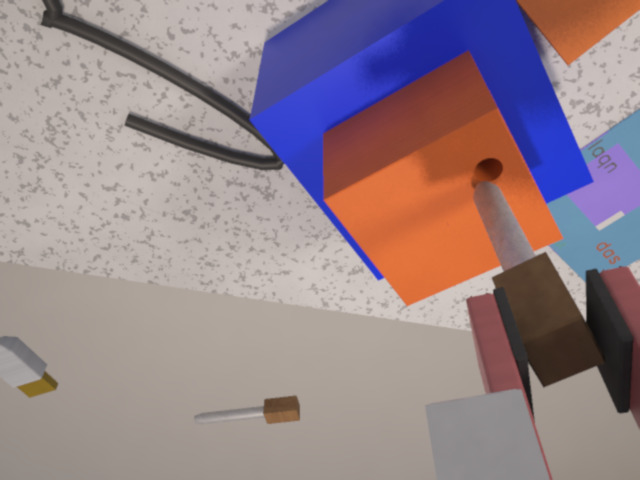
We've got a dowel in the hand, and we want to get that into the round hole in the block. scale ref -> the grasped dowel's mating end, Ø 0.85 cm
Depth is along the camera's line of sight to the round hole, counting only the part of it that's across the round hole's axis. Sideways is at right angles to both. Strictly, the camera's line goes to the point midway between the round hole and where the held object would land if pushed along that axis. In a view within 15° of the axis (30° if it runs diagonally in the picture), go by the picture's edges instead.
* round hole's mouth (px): [488, 170]
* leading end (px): [484, 189]
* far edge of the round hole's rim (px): [492, 180]
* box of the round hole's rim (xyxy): [474, 157, 503, 182]
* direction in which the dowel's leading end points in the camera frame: [0.05, -0.47, 0.88]
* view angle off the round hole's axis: 36°
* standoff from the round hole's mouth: 2.8 mm
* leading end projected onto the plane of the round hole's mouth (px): [482, 184]
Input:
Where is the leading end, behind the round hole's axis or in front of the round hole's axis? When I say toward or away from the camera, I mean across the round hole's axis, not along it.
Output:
behind
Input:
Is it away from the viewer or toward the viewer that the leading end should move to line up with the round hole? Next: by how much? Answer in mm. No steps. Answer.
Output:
4.2 mm toward
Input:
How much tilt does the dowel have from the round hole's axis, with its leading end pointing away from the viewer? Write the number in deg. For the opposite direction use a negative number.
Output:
+11
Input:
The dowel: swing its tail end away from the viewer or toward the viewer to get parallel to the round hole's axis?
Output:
away
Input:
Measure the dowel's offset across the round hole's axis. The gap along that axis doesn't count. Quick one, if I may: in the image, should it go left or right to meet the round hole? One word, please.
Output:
right
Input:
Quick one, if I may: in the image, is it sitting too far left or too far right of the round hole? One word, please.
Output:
left
